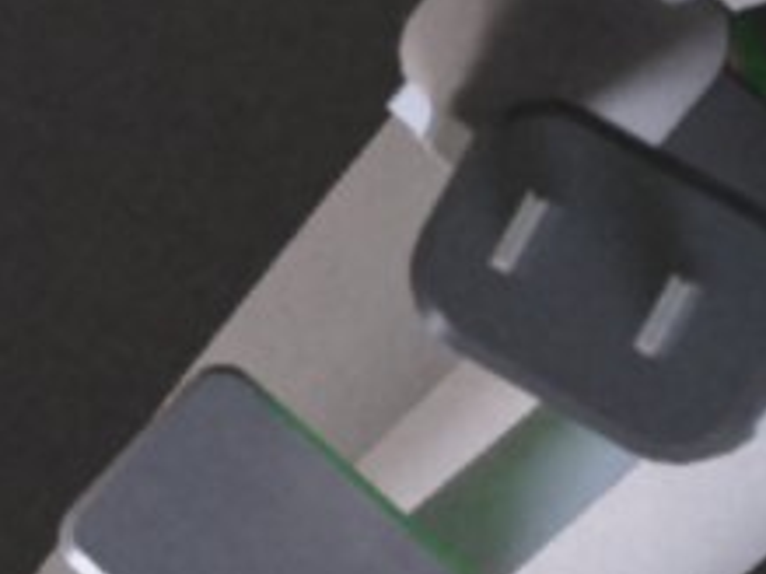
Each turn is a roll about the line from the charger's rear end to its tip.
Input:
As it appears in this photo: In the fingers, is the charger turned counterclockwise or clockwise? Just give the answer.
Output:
Counterclockwise
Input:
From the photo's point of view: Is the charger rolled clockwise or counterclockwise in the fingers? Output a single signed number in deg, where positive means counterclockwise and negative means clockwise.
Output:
11
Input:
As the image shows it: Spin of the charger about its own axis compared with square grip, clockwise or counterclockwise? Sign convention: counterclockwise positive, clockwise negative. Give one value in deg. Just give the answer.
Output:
11
